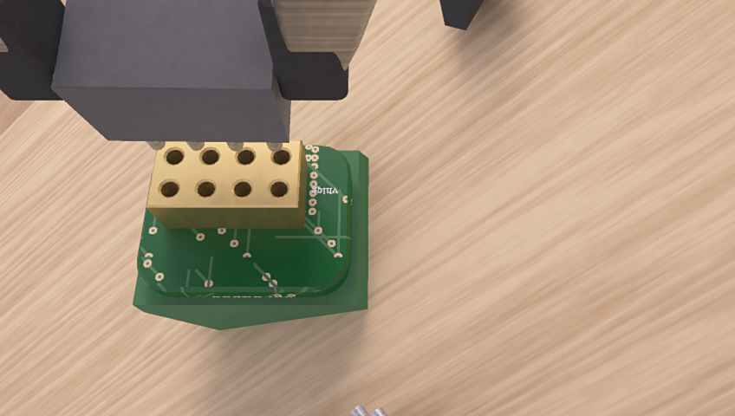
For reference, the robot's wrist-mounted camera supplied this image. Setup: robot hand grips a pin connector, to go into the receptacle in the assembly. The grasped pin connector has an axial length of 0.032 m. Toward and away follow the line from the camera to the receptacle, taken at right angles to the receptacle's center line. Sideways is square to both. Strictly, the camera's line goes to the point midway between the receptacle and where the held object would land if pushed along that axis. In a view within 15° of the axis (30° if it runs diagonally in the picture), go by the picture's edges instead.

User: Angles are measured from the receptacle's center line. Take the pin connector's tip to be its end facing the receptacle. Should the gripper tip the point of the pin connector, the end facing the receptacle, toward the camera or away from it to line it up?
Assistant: Toward the camera
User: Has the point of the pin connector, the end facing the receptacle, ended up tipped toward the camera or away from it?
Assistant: Away from it
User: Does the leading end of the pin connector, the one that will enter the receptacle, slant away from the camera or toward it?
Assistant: away
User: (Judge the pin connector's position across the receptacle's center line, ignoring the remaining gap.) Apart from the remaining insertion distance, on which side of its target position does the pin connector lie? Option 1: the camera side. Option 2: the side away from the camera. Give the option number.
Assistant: 2
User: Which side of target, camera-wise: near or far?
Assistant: Far.
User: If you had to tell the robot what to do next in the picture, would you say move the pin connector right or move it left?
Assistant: I'd say move it left.
